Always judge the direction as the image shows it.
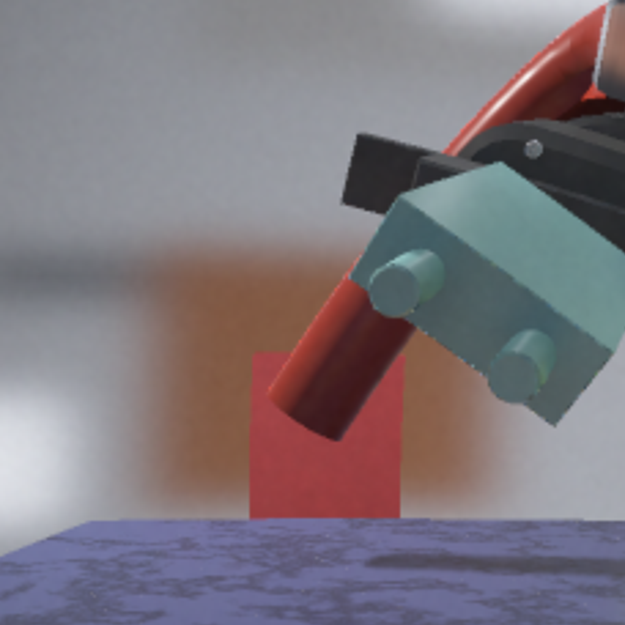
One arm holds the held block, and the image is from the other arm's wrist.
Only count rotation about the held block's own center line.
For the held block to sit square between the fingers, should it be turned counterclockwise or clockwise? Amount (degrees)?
counterclockwise, 19°
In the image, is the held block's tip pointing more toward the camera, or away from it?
toward
